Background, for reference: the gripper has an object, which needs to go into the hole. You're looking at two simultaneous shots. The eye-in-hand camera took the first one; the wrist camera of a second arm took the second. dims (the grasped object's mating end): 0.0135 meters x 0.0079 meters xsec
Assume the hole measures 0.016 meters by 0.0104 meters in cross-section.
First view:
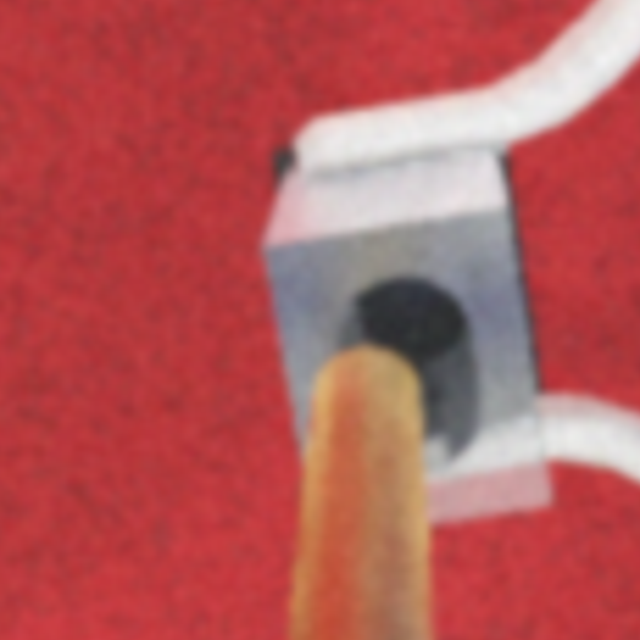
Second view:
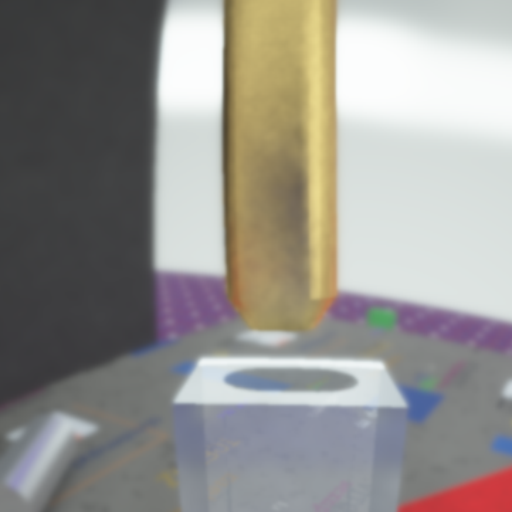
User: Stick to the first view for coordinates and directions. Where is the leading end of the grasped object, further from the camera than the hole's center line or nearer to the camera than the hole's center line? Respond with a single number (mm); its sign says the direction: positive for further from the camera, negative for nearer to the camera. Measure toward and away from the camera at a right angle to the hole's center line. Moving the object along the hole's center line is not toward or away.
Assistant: 2
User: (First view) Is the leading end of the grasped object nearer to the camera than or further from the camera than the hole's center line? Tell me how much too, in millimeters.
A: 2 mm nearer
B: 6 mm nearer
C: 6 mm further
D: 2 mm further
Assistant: D
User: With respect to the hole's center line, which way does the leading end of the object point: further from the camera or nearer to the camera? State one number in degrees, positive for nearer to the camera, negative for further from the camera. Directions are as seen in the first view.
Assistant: 3
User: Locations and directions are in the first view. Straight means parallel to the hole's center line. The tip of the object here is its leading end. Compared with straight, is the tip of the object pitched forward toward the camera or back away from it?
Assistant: The tip is pitched forward toward the camera.
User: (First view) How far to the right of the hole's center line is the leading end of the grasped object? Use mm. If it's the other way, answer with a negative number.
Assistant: -3
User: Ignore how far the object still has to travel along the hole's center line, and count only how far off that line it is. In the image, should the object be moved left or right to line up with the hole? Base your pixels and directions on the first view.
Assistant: Right
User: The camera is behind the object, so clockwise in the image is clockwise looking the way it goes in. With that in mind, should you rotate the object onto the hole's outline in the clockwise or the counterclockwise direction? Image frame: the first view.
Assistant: Rotate it in the counterclockwise direction.
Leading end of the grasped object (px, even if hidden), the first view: (366, 417)
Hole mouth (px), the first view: (410, 376)
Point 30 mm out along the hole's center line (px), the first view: (411, 496)
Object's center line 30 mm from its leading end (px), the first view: (362, 577)
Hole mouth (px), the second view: (291, 378)
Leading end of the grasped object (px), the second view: (282, 327)
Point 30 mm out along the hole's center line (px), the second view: (302, 119)
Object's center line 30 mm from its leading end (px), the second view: (279, 82)
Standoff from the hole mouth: 5 mm
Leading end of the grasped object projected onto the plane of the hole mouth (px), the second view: (281, 370)
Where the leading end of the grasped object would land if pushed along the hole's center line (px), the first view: (367, 398)
